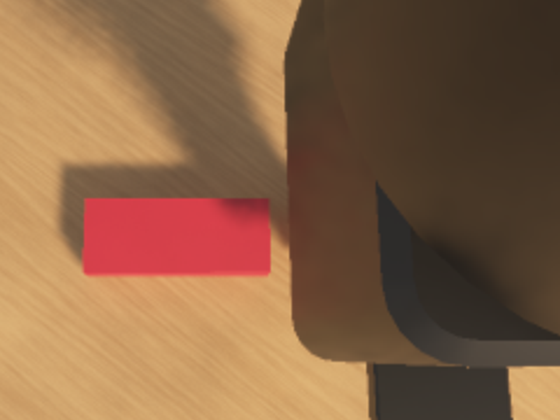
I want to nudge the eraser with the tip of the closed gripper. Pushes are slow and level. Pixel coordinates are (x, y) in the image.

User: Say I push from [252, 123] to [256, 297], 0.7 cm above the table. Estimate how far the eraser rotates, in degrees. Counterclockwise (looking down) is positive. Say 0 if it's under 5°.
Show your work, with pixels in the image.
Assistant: In the image, it goes mostly down.
The center of mass is at [177, 238].
The push's line passes right of the center of mass.
Pushing down, right of the center of mass, turns it clockwise.
Answer: -50
